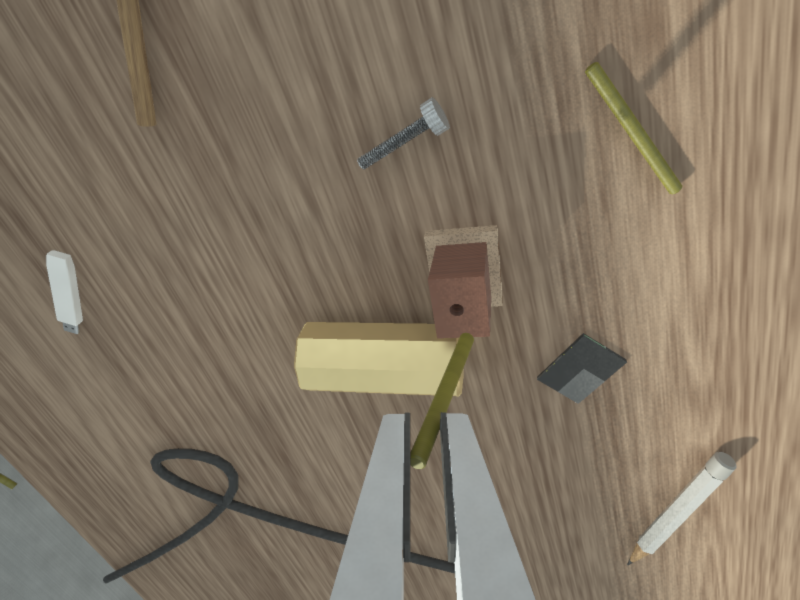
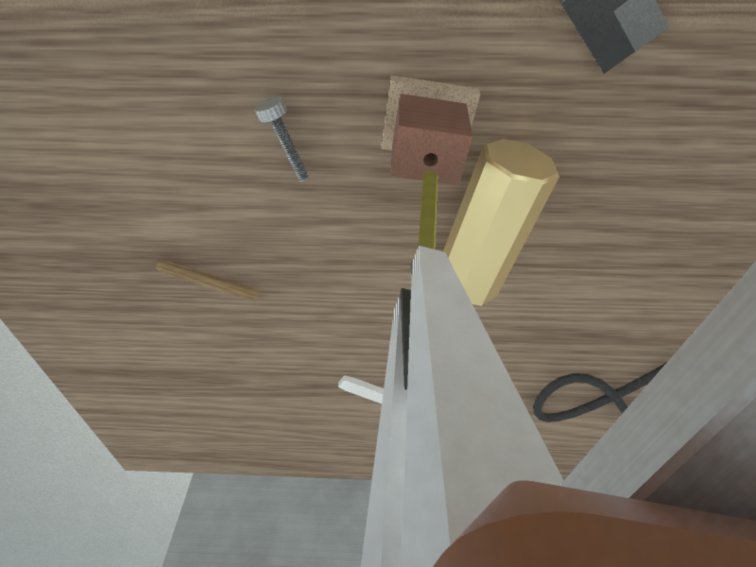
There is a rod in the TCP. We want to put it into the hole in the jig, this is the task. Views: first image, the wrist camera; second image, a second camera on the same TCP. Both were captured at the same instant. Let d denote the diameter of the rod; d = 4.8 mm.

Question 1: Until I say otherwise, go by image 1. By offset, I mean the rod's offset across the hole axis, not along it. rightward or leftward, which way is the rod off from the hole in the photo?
rightward
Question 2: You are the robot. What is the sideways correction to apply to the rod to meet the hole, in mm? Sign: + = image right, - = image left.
-4.7 mm
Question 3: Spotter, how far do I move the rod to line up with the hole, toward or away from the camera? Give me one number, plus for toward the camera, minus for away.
-2.6 mm
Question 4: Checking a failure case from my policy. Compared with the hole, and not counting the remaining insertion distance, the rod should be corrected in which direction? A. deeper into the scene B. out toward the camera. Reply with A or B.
A
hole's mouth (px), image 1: (456, 310)
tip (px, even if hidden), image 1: (467, 337)
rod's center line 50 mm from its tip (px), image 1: (421, 450)
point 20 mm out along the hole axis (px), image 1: (452, 343)
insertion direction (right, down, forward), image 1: [0.15, -0.54, 0.83]
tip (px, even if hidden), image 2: (430, 175)
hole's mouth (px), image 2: (430, 159)
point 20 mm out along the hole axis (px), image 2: (432, 190)
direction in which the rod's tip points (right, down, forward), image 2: [0.09, -0.80, 0.59]
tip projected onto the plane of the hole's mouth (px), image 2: (429, 146)
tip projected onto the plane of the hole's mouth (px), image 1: (470, 305)
